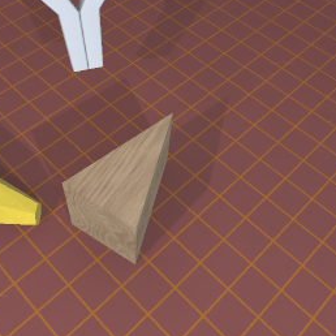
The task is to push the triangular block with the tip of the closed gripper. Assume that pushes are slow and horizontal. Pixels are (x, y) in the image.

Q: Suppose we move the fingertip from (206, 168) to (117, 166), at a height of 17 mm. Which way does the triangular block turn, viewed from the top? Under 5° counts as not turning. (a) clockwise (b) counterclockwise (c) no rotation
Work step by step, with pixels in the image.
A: In the image, it goes mostly left.
The center of mass is at (126, 193).
The push's line passes above the center of mass.
Pushing left, above the center of mass, turns it counterclockwise.
Answer: b
